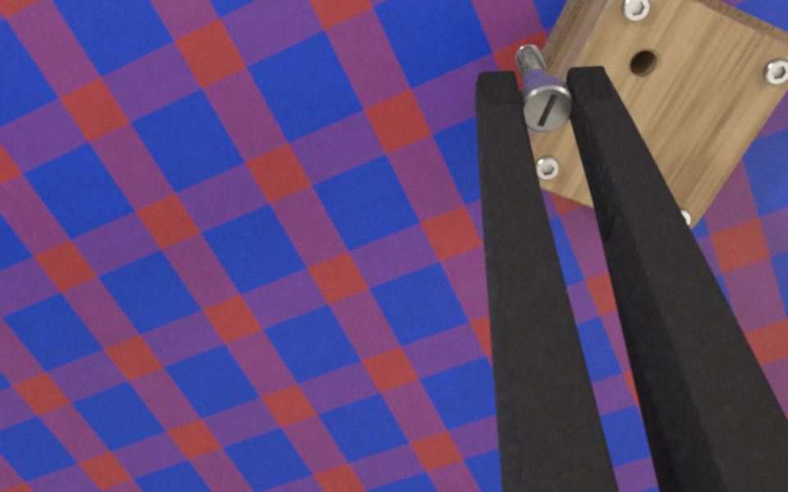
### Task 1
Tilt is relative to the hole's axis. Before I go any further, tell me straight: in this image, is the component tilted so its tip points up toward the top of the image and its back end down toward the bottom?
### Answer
Yes

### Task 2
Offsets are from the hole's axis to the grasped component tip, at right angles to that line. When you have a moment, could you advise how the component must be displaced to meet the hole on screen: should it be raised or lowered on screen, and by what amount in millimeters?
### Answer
Lowered, 5 mm

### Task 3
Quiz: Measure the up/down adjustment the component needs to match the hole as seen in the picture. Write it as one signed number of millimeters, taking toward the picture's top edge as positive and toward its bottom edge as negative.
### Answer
-5 mm

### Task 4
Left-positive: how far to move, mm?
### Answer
-27 mm

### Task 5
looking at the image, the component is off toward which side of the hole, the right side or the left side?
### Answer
the left side
